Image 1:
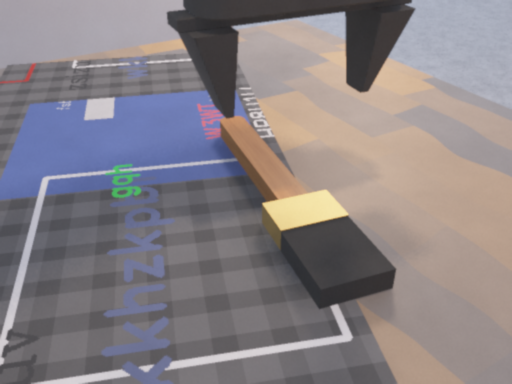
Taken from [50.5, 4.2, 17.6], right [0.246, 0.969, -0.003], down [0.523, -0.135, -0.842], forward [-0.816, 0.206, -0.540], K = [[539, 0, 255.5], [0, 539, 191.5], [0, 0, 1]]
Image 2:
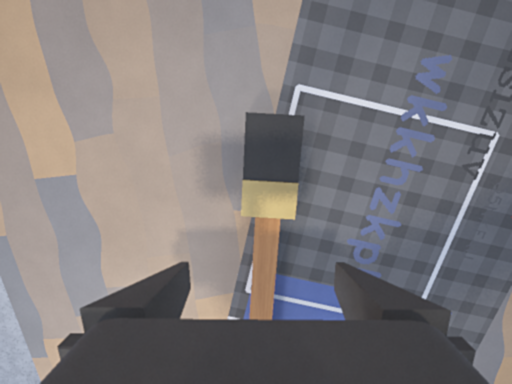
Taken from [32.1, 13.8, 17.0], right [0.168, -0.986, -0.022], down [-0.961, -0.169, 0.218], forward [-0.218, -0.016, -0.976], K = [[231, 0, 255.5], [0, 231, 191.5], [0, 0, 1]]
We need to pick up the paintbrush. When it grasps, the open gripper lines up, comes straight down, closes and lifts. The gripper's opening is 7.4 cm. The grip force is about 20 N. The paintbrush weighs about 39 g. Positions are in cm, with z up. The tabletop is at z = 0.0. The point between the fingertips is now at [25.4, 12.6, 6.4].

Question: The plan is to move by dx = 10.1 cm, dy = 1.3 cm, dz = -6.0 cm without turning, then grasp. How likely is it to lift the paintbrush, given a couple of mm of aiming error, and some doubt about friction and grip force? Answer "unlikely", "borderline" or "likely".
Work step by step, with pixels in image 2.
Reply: Open fingertips: [213, 89] and [323, 87]
Their height above the table: 0.4 cm
Way in: clear.
Between the pads: nothing. They close 0.8 cm to the side of it.
Answer: unlikely
